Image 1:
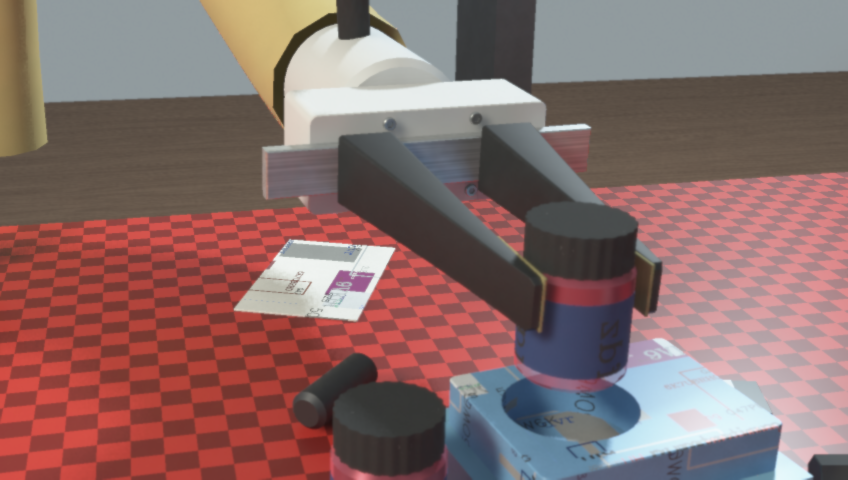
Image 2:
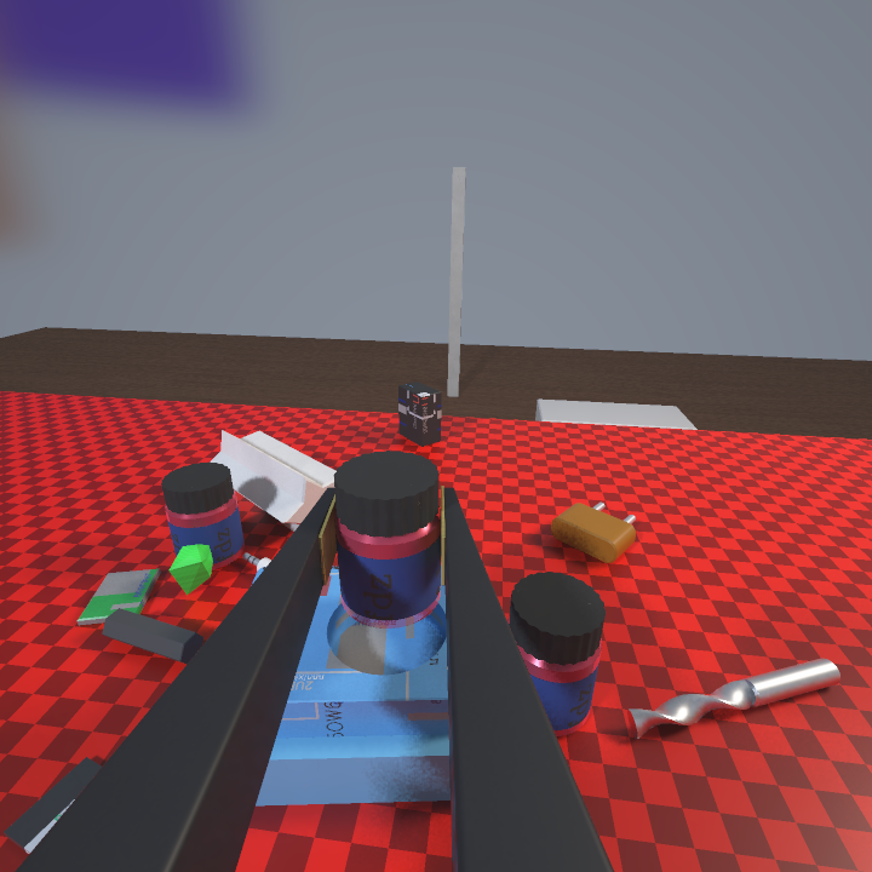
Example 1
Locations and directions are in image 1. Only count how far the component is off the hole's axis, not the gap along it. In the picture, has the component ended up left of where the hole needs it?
Yes
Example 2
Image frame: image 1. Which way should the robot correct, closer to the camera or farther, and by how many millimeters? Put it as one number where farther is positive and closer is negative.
+1.0 mm
